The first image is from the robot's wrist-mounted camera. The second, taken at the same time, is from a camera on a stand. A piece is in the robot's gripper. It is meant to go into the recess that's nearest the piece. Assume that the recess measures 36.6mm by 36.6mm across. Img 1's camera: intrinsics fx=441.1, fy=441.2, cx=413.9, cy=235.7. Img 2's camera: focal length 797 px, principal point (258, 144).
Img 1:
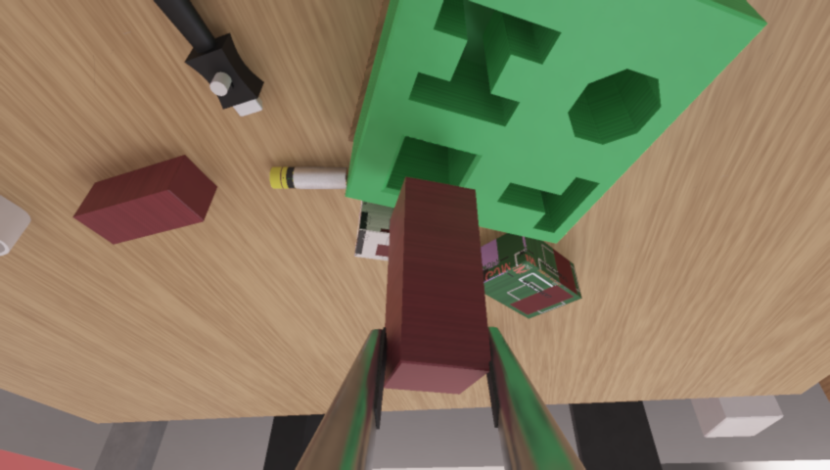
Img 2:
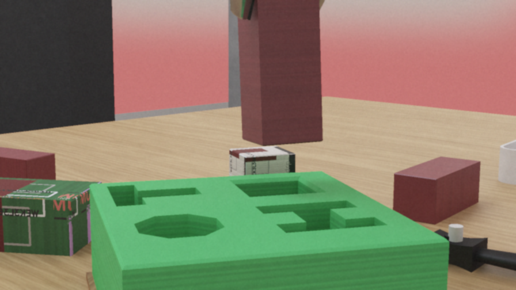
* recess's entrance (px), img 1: (429, 174)
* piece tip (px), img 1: (430, 204)
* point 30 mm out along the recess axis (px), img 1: (429, 219)
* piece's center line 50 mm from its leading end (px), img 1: (432, 301)
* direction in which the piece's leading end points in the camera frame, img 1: [0.01, -0.83, 0.56]
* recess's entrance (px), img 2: (276, 186)
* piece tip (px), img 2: (281, 140)
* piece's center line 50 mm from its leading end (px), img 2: (278, 42)
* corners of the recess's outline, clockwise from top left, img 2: (233, 180), (298, 177), (321, 191), (252, 195)
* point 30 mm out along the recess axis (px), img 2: (277, 129)
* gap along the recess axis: 24.8 mm
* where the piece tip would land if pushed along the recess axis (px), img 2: (281, 187)
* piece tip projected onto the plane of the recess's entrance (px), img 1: (430, 167)
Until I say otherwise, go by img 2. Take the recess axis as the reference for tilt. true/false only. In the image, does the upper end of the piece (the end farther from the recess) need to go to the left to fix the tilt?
false
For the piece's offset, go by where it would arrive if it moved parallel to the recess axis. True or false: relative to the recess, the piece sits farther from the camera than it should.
False
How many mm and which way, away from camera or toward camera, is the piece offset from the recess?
4.4 mm toward the camera.
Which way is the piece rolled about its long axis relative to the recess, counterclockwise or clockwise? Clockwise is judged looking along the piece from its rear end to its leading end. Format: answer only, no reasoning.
counterclockwise
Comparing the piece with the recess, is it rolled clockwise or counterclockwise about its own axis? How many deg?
counterclockwise, 3 deg
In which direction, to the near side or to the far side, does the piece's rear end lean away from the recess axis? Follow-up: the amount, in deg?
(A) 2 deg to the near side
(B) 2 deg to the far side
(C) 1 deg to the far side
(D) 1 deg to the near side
B
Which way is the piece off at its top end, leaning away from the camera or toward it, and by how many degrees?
Away from the camera, 2°
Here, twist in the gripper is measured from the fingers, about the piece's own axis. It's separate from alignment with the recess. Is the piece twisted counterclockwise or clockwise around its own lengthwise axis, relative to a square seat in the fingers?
clockwise
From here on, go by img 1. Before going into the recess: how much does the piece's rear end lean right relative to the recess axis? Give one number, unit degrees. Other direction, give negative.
0
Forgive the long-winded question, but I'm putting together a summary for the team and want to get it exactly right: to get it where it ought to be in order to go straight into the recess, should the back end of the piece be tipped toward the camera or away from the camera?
Toward
